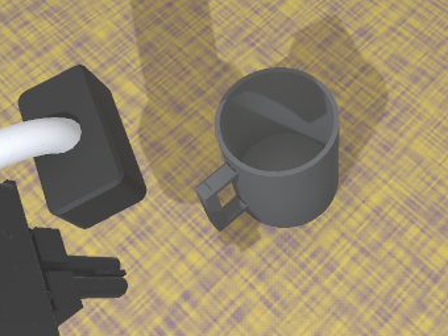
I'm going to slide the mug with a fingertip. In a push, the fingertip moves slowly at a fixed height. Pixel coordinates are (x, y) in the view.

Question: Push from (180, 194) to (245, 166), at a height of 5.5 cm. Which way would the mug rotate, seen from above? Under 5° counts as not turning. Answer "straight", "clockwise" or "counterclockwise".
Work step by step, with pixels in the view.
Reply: In the view, it goes mostly right.
The center of mass is at (276, 160). Projected to the push's height, it's at (275, 152).
The push's line passes through the center of mass.
Pushing right, through the center of mass, slides it with almost no turn.
Answer: straight
